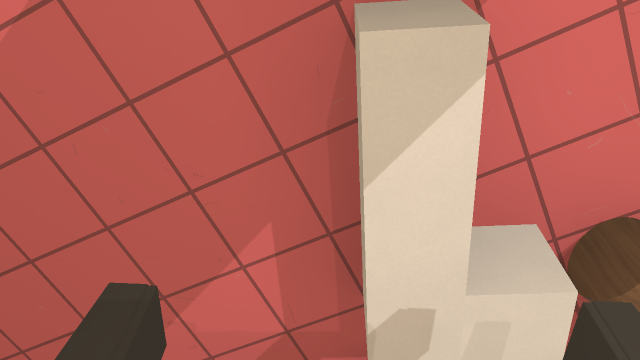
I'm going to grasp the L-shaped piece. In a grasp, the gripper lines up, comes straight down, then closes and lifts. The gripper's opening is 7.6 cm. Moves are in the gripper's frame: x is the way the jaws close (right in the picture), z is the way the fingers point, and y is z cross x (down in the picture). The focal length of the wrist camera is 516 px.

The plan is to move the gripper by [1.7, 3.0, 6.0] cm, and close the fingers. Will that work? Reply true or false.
false

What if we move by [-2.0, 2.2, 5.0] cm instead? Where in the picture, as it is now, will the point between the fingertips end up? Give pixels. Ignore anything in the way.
[283, 252]

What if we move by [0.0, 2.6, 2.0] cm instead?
[355, 343]

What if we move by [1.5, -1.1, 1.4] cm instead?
[441, 235]

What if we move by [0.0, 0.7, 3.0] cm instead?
[357, 255]

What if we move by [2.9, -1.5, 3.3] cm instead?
[489, 177]

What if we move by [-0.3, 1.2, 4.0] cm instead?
[343, 248]
